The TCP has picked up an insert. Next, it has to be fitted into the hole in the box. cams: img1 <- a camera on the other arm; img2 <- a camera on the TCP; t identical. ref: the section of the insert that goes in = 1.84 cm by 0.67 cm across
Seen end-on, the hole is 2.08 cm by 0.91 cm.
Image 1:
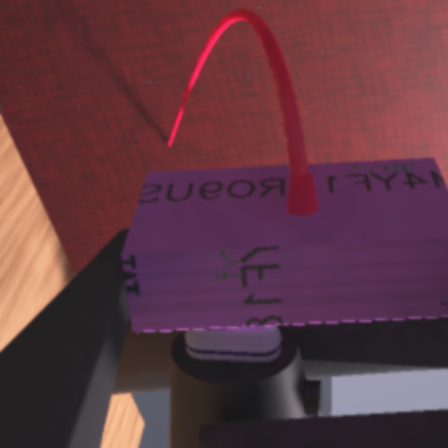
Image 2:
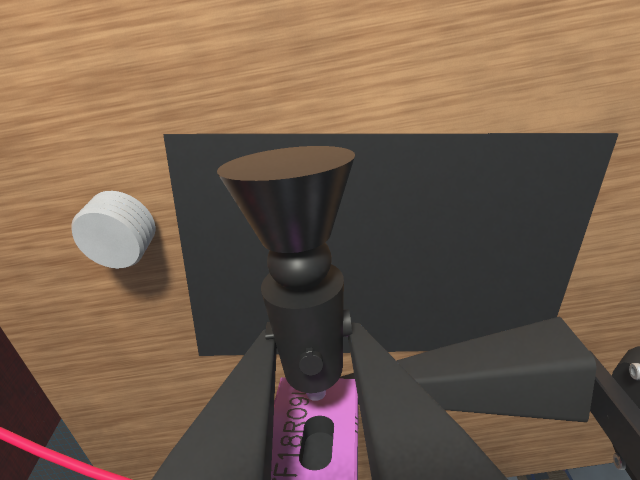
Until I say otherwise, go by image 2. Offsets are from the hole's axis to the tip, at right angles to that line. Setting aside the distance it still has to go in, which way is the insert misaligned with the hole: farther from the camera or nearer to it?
Farther
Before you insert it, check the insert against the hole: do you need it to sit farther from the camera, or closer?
Closer
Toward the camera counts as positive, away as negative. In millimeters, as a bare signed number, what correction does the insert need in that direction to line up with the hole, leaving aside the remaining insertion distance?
14
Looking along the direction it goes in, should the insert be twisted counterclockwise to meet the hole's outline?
No.
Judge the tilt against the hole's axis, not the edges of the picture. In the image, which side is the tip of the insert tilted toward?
Right
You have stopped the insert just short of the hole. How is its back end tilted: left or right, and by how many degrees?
Left, 3.8°
